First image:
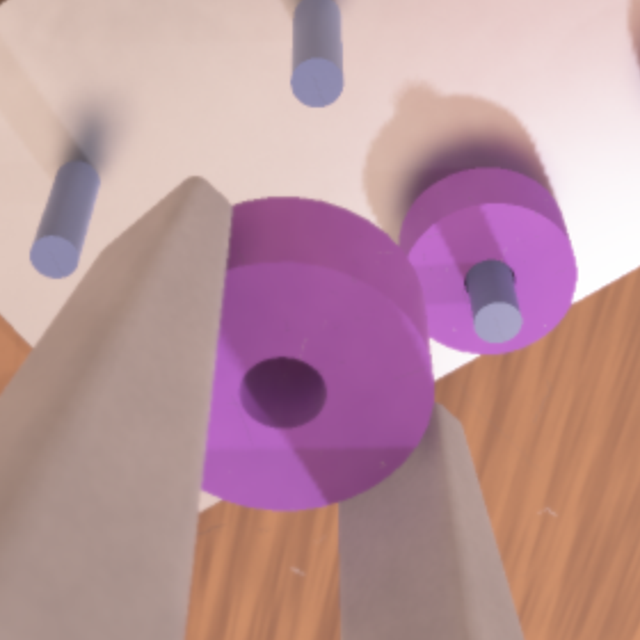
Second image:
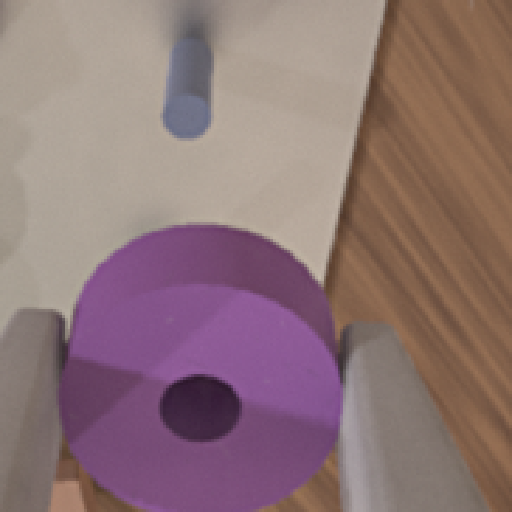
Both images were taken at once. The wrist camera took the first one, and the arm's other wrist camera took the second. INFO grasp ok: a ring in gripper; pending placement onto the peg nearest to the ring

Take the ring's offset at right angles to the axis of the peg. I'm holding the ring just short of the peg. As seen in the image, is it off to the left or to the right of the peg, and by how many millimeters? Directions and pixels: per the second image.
To the right, 4 mm

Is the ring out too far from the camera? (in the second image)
No

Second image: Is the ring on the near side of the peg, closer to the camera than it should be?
Yes

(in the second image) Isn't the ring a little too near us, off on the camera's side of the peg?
Yes
